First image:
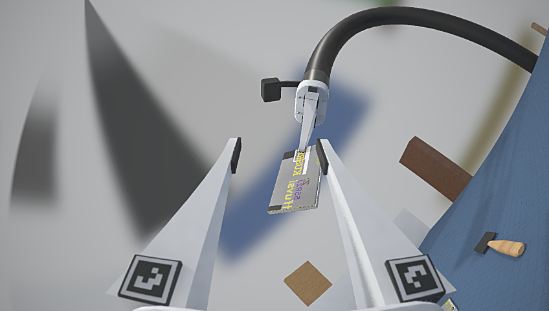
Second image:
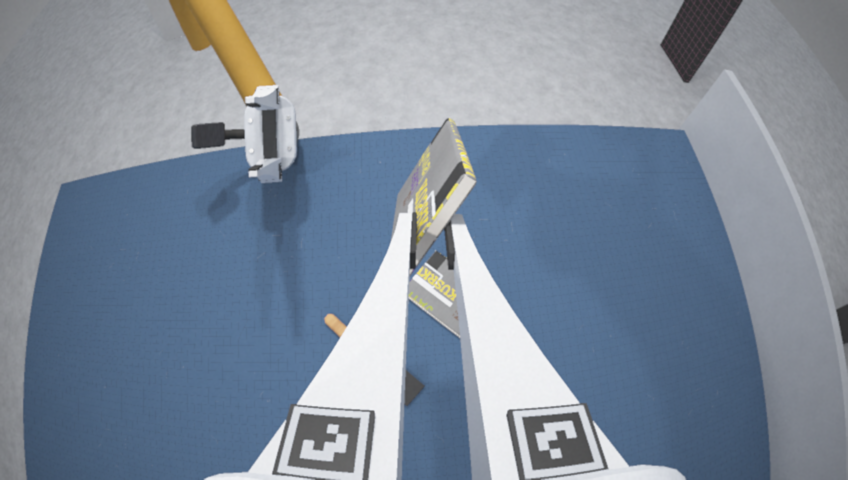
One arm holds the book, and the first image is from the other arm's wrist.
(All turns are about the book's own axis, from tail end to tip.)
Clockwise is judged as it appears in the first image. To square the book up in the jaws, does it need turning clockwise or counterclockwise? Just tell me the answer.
clockwise
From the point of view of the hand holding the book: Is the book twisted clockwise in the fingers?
yes
